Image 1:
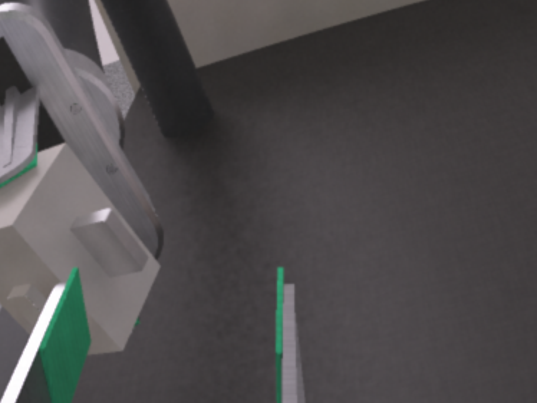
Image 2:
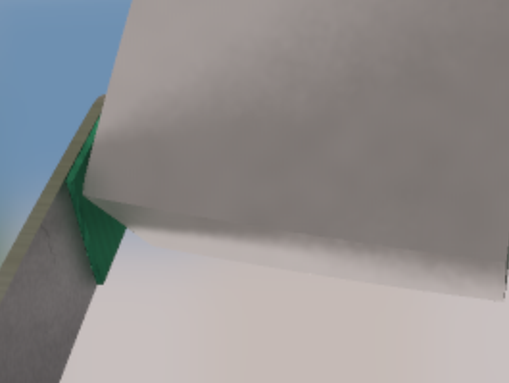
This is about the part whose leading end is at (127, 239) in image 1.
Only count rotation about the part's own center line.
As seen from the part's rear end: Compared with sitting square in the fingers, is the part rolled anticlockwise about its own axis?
no
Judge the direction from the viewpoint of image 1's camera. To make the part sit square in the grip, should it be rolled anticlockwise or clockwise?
clockwise
